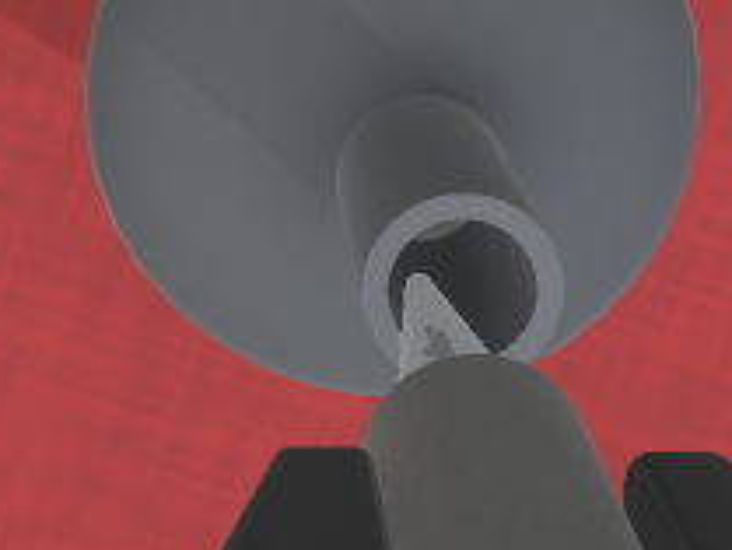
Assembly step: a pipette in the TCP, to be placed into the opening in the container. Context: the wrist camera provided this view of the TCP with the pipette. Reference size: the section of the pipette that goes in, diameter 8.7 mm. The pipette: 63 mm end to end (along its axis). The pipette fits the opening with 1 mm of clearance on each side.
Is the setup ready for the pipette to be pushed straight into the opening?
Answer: Not yet. Move the pipette 2.8 mm right and 3.7 mm away from the camera. Then push it straight in.
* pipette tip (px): x=418, y=285
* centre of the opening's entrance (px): x=462, y=291
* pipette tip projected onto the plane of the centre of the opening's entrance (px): x=409, y=255
